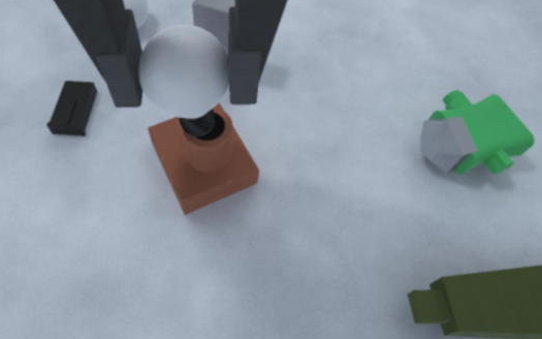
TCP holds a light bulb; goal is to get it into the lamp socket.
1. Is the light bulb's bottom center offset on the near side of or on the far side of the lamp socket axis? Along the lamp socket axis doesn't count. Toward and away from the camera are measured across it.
Near side

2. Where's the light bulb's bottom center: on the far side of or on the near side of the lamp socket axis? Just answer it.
Near side

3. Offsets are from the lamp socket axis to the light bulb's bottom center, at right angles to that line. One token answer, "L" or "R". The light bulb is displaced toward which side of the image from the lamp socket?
L

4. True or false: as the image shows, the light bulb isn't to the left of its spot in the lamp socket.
False

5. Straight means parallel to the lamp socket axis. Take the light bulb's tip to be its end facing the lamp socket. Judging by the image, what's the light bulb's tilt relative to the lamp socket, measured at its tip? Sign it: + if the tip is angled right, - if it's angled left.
4.7°

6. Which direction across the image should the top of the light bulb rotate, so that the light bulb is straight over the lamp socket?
Right

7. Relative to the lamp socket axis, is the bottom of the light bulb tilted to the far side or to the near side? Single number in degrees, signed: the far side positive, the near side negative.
+3.3

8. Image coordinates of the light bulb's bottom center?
x=198, y=122

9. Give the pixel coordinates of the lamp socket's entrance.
x=207, y=125

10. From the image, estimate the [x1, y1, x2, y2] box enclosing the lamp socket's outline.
[189, 111, 225, 140]

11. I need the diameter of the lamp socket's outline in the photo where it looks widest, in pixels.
36 px

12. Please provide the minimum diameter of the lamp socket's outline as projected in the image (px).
29 px

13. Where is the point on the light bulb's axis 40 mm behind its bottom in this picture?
x=180, y=54

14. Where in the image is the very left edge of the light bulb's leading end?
x=181, y=124

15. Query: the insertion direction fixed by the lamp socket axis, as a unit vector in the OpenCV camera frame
[0.01, 0.54, 0.84]

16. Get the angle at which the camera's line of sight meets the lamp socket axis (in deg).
34.9°

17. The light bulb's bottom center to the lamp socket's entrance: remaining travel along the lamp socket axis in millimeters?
5 mm

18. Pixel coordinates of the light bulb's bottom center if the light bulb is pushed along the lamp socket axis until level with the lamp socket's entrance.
x=198, y=129
